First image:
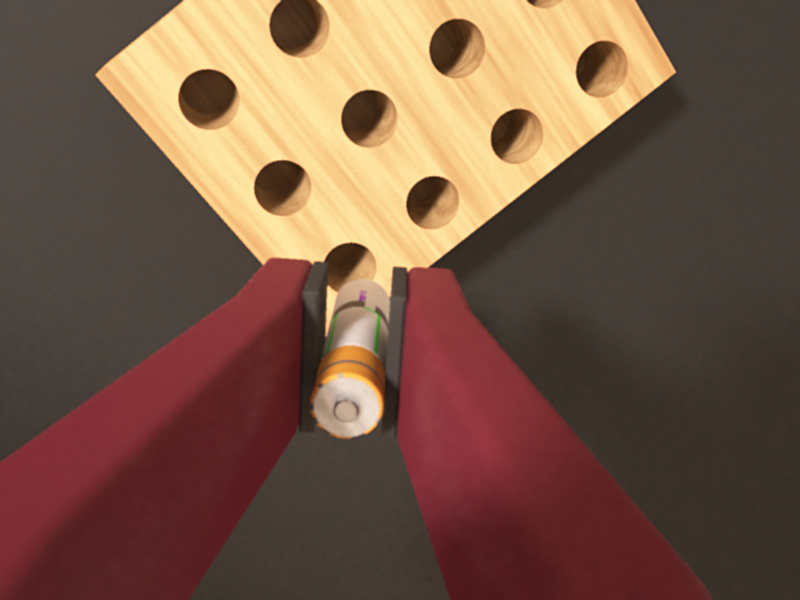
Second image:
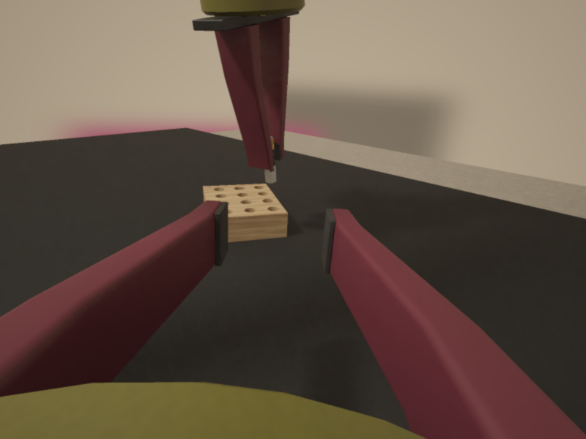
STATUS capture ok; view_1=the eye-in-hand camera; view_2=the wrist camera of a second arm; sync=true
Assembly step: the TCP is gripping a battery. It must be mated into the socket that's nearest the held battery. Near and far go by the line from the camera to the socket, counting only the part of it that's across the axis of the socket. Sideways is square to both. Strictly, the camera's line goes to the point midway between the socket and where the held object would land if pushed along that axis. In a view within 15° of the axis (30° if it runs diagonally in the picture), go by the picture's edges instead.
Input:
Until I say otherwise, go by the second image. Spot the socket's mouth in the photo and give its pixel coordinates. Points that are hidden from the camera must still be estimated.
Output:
(273, 208)
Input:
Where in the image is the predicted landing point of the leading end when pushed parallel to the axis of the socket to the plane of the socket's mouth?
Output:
(270, 209)
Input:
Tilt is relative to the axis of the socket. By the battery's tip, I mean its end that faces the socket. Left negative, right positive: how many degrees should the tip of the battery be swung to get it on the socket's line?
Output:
-5°
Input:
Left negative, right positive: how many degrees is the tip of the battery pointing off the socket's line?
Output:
5°
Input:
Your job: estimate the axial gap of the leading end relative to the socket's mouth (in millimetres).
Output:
30 mm
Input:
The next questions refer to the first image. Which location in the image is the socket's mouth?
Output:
(349, 268)
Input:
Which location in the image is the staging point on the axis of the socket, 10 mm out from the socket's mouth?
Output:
(357, 282)
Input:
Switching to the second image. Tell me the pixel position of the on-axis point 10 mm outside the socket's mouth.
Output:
(273, 199)
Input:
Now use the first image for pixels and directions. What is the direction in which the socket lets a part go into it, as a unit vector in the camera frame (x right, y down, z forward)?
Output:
[-0.21, -0.33, 0.92]
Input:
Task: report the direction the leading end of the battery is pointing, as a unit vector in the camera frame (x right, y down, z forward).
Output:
[0.01, -0.33, 0.94]
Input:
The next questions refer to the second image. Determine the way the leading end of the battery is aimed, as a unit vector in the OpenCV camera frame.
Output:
[0.04, 0.82, 0.57]
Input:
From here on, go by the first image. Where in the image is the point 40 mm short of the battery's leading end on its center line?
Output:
(348, 395)
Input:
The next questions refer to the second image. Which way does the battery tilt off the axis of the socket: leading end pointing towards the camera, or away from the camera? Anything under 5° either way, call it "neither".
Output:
Away
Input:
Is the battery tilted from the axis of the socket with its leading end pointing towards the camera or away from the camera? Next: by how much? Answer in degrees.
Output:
Away, 12°
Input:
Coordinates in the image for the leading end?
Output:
(271, 180)
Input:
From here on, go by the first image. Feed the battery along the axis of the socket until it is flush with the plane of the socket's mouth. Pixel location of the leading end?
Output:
(340, 259)
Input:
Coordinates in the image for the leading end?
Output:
(362, 304)
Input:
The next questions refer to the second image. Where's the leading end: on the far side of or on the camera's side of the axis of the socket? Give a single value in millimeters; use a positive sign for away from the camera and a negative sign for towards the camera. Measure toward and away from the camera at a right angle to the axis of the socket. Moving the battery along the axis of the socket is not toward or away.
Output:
-1
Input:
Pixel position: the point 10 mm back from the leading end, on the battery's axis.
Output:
(270, 171)
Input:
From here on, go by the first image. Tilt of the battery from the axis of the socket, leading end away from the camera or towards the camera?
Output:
Away
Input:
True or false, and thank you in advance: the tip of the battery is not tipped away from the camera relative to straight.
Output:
False
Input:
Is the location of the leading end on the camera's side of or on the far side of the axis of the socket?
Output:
Camera's side
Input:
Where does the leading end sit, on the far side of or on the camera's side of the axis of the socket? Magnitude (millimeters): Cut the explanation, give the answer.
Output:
Camera's side, 3 mm
